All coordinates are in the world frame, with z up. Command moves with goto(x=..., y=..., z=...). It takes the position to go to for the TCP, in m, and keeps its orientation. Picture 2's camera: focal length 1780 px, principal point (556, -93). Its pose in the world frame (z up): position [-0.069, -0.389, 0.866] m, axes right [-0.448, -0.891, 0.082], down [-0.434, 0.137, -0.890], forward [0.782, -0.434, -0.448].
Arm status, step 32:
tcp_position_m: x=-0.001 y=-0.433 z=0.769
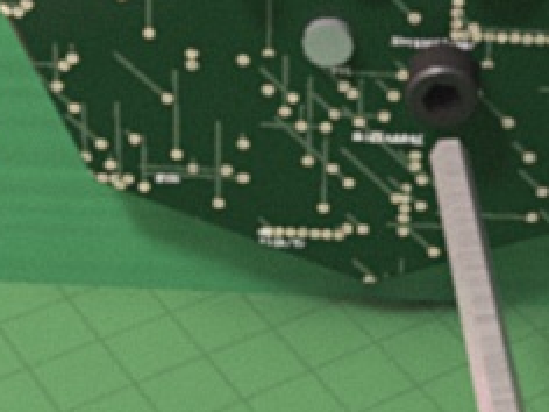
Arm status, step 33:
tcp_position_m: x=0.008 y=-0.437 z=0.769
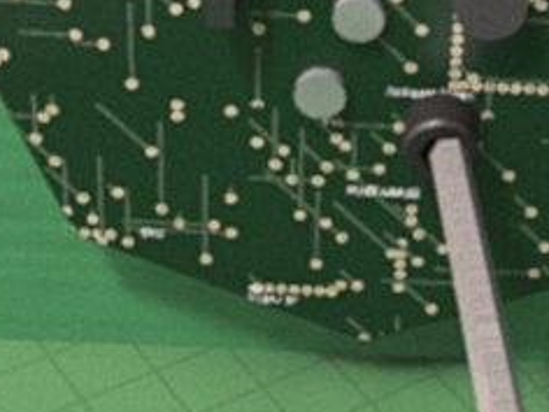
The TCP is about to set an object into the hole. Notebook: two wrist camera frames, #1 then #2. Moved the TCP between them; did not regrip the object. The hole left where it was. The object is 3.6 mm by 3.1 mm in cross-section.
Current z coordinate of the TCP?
0.769

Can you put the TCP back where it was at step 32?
goto(x=-0.001, y=-0.433, z=0.769)
